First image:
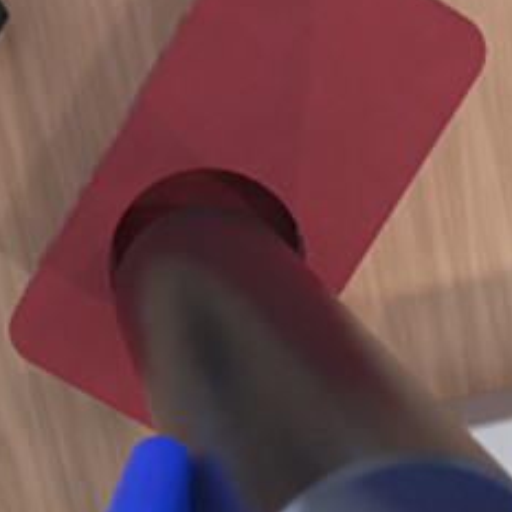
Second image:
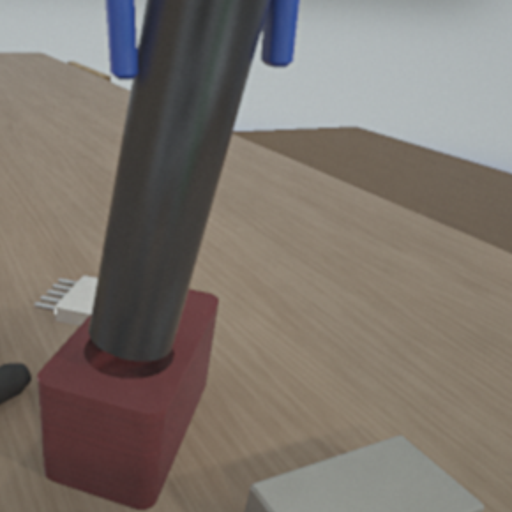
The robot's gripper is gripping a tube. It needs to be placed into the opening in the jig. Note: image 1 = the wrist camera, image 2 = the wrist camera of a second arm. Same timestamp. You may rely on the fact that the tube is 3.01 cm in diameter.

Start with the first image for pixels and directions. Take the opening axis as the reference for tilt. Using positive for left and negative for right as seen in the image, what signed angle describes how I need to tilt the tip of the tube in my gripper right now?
-9°

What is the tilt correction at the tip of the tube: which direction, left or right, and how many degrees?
Right, 9°

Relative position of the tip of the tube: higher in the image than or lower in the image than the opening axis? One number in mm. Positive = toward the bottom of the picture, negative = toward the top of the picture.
2.9

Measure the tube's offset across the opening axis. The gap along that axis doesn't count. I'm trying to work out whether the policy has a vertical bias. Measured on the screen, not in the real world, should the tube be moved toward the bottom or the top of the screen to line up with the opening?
Top

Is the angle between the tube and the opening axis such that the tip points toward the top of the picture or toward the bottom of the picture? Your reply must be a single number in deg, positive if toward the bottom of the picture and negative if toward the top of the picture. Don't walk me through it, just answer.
-1
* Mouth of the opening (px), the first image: [207, 265]
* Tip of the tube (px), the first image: [206, 294]
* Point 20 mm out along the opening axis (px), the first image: [208, 294]
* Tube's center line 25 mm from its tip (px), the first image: [233, 337]
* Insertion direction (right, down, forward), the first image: [-0.08, -0.23, 0.97]
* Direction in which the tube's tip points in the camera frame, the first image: [-0.22, -0.23, 0.95]
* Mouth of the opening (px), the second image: [129, 351]
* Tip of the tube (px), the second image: [131, 335]
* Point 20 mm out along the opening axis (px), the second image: [131, 303]
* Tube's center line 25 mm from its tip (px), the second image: [145, 271]
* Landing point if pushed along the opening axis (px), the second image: [129, 355]
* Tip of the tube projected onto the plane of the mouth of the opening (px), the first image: [206, 282]

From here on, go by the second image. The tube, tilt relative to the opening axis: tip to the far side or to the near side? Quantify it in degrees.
1 degree to the near side
